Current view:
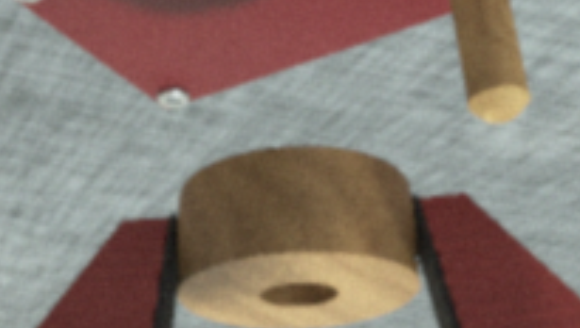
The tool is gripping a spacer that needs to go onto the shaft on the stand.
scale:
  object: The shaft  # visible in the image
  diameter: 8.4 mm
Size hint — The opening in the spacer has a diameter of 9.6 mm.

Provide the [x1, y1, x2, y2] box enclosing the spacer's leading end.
[179, 143, 410, 238]
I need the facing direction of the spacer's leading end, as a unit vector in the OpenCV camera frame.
[-0.04, -0.81, 0.58]
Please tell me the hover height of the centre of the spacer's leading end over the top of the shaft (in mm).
9 mm
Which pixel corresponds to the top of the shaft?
(501, 114)
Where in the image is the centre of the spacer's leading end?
(294, 196)
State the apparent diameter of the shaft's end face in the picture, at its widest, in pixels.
35 px
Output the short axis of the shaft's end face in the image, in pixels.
16 px
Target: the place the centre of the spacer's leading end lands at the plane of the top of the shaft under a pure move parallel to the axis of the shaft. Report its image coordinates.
(290, 133)
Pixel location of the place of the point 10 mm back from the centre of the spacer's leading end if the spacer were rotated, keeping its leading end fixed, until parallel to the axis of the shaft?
(299, 270)
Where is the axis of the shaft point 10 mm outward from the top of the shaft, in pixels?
(513, 183)
